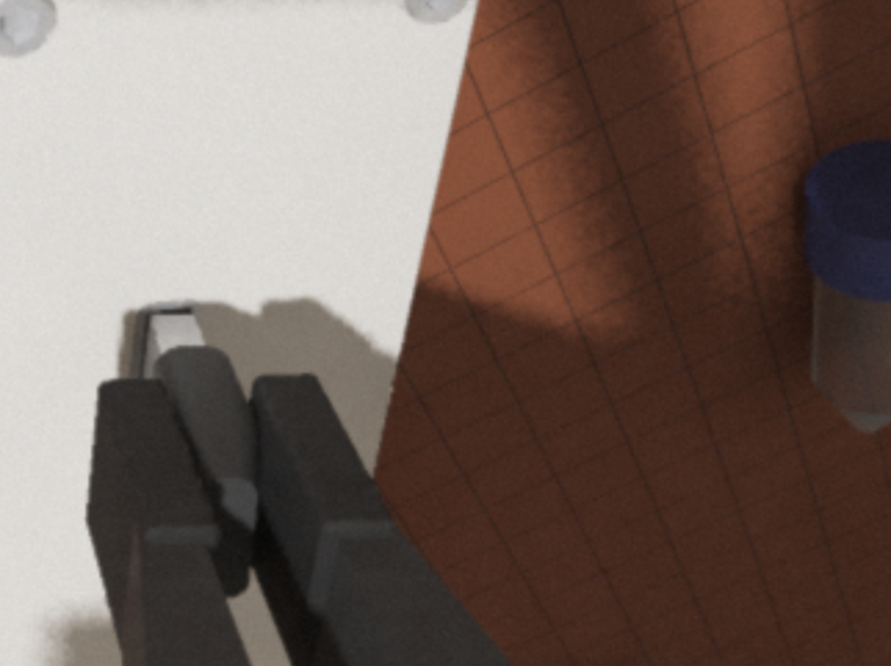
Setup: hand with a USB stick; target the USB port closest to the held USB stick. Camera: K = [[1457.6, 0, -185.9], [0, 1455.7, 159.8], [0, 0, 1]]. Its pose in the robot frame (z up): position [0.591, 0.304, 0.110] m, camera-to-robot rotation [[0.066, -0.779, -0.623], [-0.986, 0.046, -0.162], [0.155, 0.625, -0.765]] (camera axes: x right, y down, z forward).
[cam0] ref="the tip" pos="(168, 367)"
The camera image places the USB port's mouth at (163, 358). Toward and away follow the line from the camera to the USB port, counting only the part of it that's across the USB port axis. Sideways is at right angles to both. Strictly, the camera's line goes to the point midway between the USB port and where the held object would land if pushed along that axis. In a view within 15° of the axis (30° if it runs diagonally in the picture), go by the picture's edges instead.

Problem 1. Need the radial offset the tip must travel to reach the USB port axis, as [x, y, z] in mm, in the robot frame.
[0.0, 0.0, 0.0]
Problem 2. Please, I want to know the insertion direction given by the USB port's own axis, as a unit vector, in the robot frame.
[-0.18, -0.01, -0.98]
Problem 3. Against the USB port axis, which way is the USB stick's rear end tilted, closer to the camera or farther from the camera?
Closer
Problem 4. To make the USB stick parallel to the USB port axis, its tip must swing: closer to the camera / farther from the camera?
Closer
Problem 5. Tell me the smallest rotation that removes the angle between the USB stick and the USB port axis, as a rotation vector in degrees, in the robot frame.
[14, -9, -2]
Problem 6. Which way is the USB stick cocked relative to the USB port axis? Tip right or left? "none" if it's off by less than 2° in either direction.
Right
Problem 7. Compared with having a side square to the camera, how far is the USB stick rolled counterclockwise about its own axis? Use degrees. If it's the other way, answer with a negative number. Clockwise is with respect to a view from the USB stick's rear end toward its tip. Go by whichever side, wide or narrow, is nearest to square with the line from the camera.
-19
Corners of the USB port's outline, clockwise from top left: (145, 311), (193, 306), (179, 404), (134, 409)
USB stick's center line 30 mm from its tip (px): (223, 537)
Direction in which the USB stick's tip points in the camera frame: [0.08, -0.33, 0.94]
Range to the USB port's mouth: 15.5 cm
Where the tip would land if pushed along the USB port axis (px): (163, 358)
